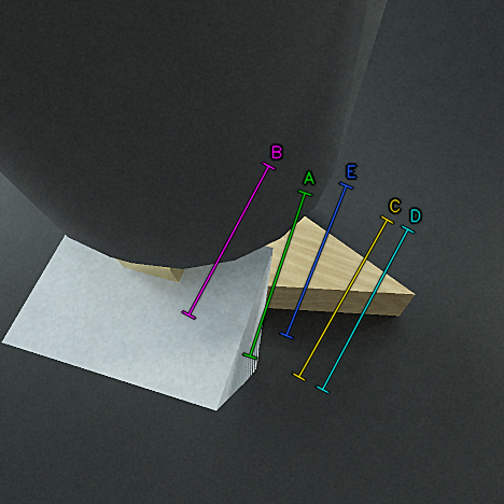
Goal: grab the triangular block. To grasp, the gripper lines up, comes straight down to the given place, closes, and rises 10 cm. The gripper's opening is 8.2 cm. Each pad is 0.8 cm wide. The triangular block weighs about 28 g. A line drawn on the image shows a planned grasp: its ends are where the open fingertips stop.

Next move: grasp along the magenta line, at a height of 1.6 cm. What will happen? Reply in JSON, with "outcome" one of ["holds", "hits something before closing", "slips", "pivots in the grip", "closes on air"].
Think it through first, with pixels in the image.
Open fingertips: [188, 315] and [268, 166]
Way in: clear.
Between the pads: nothing. They close 0.7 cm to the side of it.
Answer: {"outcome": "closes on air"}
